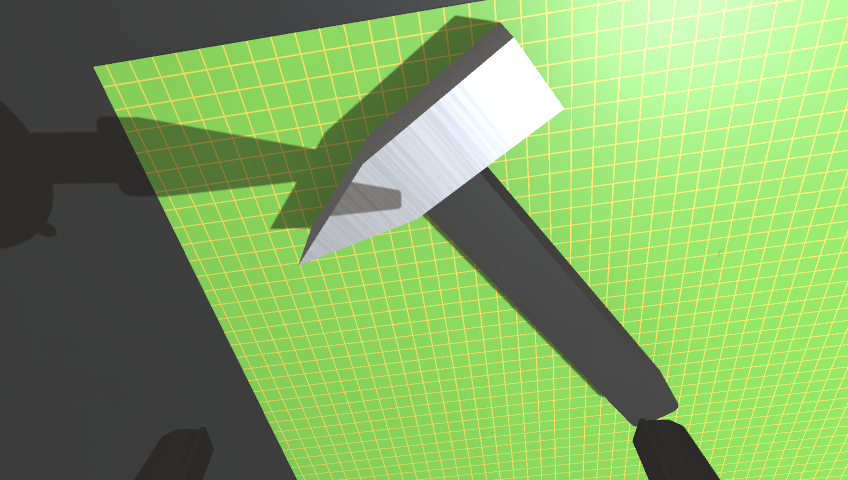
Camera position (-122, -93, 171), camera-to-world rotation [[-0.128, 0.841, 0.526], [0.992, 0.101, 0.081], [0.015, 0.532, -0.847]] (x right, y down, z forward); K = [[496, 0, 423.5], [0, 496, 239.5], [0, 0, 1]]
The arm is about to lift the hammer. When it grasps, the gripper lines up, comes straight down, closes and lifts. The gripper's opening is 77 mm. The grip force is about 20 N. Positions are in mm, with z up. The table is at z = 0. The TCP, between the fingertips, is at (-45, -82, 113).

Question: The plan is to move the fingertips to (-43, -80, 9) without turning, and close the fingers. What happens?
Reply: It slips out of the fingers as they lift.

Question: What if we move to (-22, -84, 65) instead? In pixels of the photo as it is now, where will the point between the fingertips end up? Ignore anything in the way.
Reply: (406, 339)

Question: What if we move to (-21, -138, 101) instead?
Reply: (157, 438)
